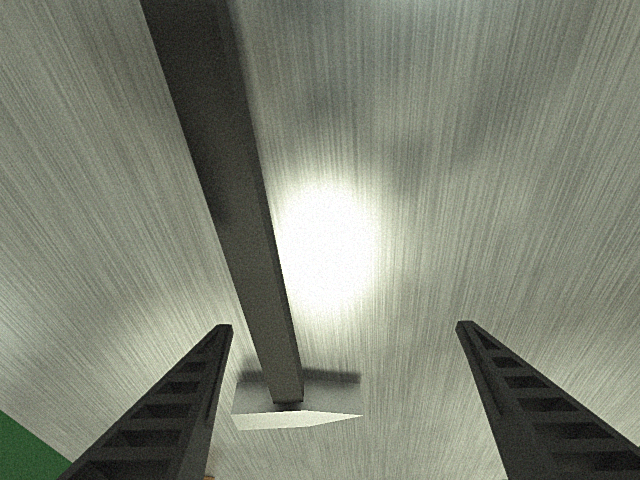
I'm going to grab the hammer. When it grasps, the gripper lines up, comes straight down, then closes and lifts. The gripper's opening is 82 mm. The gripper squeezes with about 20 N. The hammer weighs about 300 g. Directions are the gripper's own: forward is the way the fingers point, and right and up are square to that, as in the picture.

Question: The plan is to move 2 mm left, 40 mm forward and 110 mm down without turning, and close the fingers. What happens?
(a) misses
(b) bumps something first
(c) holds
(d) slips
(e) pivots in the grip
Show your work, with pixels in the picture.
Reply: Open fingertips: (268, 386) and (391, 384)
Their height above the table: 8 mm
Way in: clear.
The fingers overlap it by 8 mm from their tips.
Width at the pads: 19 mm
Once gripped, the pads press on it head-on.
Weight: about 300 g
Center of mass: (283, 389), 1 mm horizontally from the middle of where it's gripped
The pads can hold that.
Answer: c

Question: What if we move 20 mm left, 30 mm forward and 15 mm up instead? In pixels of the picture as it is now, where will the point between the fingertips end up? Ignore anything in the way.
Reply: (291, 245)

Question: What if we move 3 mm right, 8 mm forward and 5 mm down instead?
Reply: (350, 317)
